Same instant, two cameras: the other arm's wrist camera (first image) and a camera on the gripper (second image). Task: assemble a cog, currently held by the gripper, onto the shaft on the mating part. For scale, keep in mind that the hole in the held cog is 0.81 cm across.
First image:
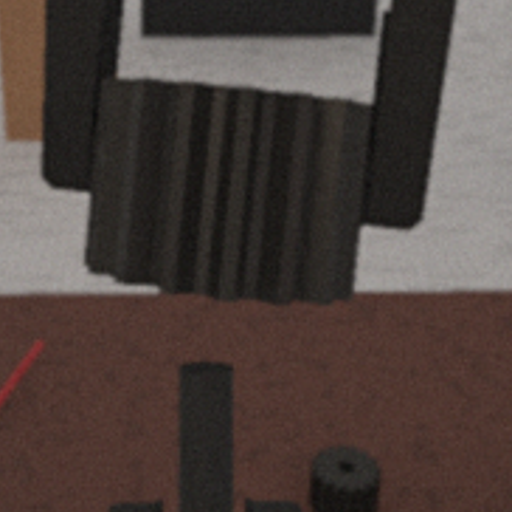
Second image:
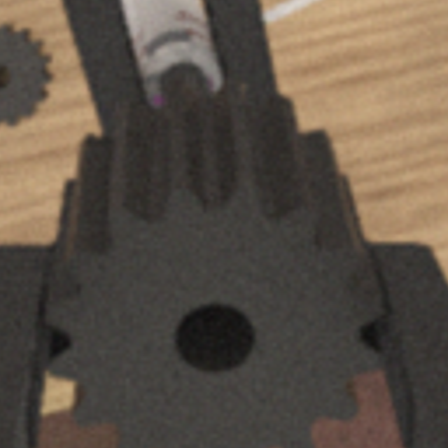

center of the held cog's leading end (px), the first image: (218,279)
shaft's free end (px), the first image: (205,367)
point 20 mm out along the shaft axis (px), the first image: (204,211)
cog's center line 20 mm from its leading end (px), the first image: (234,120)
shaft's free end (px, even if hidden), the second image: (209,173)
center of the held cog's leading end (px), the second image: (206,208)
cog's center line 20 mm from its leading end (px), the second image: (213,316)
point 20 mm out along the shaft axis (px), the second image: (235,263)
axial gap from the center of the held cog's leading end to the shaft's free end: 11.7 mm
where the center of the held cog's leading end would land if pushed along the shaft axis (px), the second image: (193,159)
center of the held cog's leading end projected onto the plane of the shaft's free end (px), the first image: (218,371)
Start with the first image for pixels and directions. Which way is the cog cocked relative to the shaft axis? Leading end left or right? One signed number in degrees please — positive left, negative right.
6
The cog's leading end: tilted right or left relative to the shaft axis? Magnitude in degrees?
left, 6 degrees
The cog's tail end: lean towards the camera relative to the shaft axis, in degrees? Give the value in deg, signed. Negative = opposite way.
0
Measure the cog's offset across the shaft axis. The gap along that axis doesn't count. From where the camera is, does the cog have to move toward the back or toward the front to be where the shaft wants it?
back
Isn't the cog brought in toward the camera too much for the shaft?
Yes
